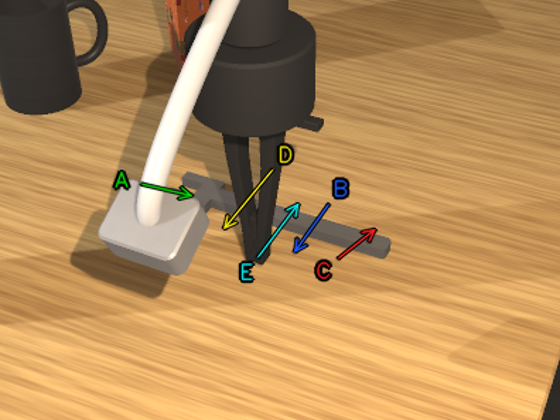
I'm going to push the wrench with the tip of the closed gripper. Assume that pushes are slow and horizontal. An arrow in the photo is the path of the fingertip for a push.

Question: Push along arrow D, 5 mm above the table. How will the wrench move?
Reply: It slides, and turns counterclockwise by about 25° (seen from above).
